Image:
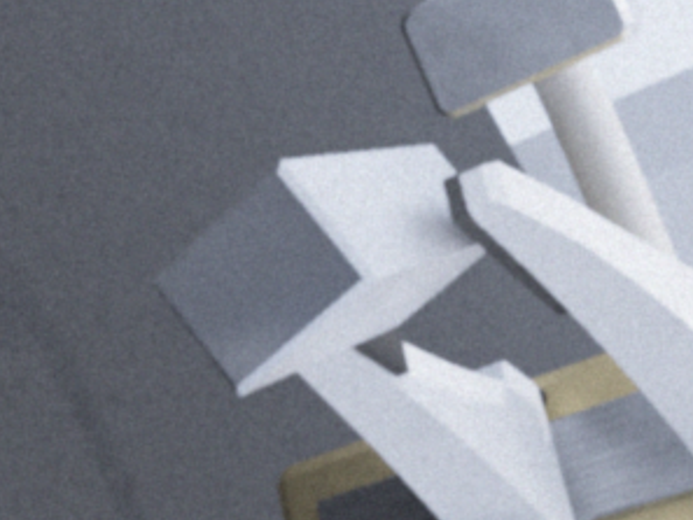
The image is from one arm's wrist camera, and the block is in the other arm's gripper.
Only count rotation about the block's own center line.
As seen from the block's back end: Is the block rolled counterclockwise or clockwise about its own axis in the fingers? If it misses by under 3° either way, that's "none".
clockwise
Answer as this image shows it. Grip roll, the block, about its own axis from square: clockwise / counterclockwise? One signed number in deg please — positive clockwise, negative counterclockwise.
-18
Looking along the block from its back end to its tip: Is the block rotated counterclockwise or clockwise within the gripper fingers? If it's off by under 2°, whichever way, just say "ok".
clockwise
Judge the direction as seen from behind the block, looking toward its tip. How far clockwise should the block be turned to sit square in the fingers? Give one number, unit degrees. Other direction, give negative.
-18
